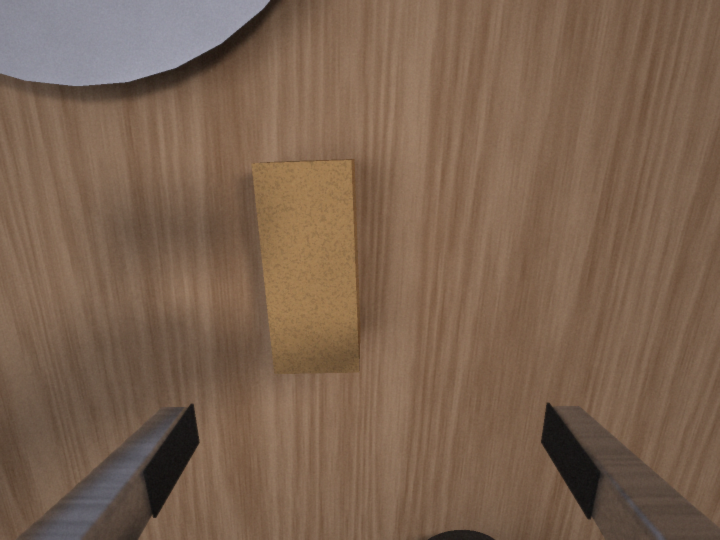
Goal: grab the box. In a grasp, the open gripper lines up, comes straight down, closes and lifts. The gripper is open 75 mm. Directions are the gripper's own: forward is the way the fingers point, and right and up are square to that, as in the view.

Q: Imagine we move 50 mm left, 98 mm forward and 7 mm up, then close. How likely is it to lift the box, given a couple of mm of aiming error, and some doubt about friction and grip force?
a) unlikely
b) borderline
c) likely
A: a

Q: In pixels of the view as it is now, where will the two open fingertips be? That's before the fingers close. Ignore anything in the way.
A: [175, 267] and [339, 266]

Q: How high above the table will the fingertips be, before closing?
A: 14 mm

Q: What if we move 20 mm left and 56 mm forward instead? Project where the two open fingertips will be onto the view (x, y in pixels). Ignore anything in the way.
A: [208, 319] and [418, 317]

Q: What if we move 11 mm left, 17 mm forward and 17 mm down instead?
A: [191, 435] and [466, 435]

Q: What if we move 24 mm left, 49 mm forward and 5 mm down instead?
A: [189, 340] and [407, 338]

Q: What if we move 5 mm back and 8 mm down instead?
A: [191, 471] and [550, 471]
